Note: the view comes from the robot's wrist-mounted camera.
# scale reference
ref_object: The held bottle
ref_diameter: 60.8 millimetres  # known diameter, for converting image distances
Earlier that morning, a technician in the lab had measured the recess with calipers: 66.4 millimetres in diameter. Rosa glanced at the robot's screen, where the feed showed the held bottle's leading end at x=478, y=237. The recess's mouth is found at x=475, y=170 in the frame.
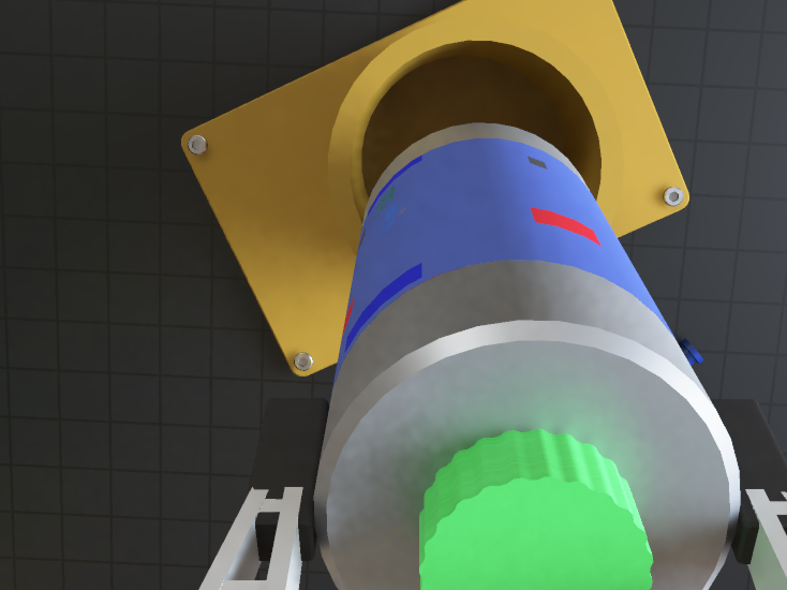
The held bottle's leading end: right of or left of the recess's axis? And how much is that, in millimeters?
0.6 mm right
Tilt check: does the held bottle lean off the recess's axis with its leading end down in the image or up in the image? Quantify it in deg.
11.7° up
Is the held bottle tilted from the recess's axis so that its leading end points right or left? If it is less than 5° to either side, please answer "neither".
neither
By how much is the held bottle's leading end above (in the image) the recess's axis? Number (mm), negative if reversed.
-17.0
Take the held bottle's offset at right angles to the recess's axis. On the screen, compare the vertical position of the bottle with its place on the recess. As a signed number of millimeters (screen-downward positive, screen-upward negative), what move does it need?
-17.0 mm
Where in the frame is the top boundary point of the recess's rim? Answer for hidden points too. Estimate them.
x=477, y=40
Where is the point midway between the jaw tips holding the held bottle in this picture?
x=510, y=416
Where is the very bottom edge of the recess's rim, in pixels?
x=473, y=294
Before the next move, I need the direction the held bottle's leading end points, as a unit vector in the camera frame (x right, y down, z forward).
[0.02, -0.39, 0.92]
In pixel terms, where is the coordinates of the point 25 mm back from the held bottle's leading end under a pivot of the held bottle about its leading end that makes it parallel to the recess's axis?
x=485, y=249
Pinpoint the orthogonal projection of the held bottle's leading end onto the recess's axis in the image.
x=477, y=171
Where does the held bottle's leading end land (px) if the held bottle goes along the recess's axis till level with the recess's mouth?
x=476, y=234
